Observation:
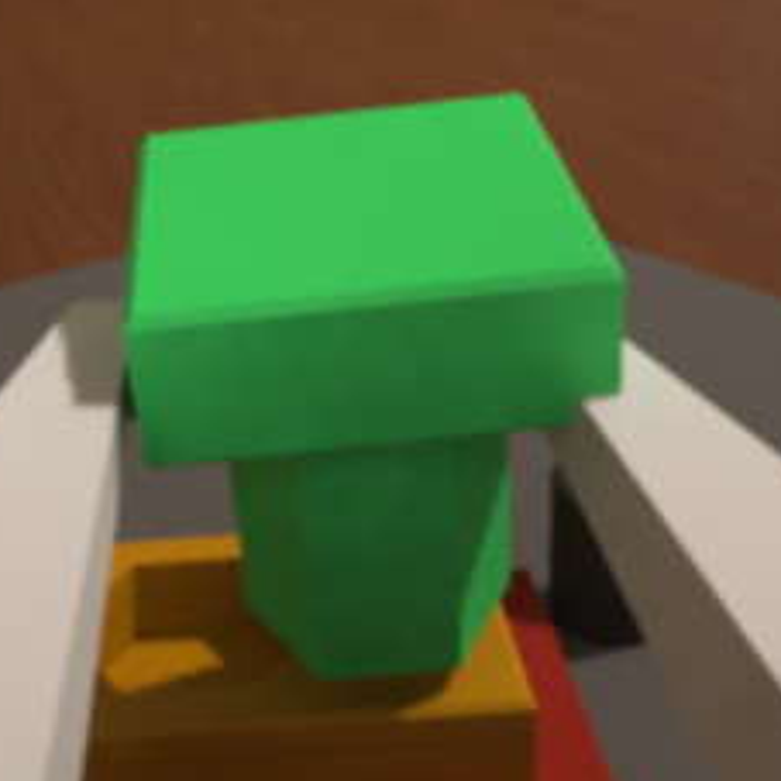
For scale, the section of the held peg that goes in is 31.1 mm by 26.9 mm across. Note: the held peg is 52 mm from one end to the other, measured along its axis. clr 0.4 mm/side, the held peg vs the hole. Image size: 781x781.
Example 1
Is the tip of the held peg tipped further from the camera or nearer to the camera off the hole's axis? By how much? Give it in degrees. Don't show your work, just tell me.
8° further

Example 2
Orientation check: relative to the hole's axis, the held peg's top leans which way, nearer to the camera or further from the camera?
nearer

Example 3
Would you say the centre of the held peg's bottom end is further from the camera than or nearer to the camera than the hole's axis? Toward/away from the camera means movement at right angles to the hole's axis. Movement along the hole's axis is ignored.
nearer

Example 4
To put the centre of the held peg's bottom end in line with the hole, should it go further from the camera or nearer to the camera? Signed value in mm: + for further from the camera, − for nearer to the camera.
4
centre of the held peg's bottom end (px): [378, 593]
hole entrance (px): [192, 619]
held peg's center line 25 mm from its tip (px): [365, 418]
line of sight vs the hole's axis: 56°
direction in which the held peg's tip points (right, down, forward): [0.12, 0.85, 0.51]
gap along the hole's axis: 5 mm
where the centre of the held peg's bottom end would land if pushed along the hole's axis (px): [379, 626]
